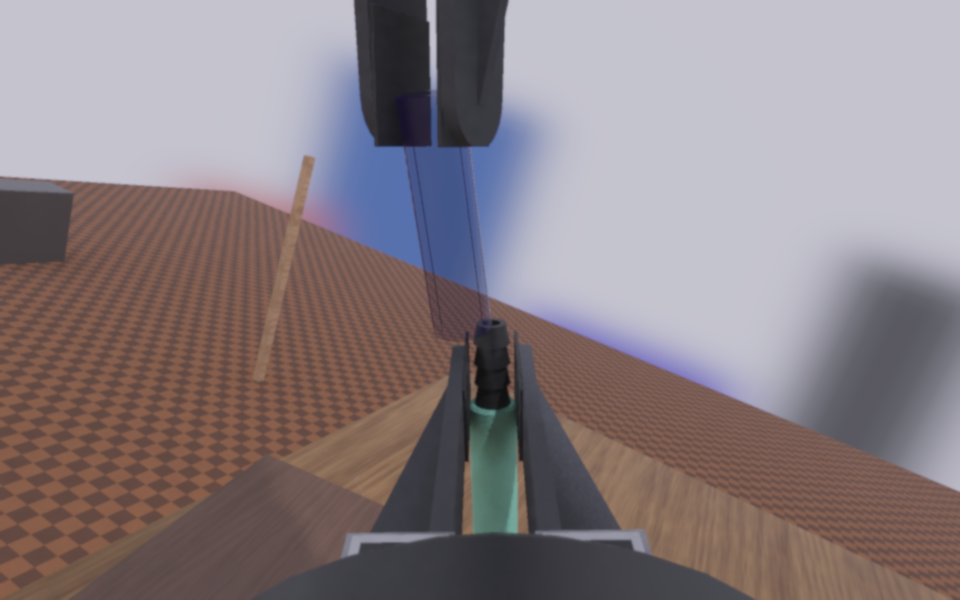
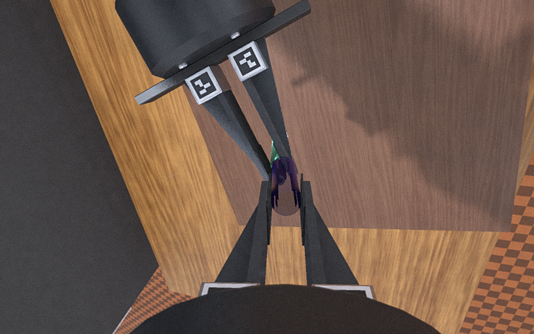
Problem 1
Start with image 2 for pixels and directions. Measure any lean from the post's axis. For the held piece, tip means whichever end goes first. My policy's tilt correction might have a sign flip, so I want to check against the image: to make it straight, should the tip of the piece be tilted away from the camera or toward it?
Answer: The tip should be tilted toward the camera.

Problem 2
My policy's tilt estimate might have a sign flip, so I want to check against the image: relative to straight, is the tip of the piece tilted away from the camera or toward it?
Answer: The tip is tilted away from the camera.

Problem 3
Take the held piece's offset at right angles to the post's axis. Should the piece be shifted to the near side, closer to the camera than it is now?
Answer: No

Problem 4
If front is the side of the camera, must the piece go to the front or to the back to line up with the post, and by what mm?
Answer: To the back, 9.5 mm.

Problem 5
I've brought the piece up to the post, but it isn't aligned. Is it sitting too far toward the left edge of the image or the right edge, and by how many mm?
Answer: The right edge, 2.6 mm

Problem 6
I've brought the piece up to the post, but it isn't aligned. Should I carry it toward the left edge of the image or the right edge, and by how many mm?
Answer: The left edge, 2.6 mm

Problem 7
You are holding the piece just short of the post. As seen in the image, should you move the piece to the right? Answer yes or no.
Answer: No
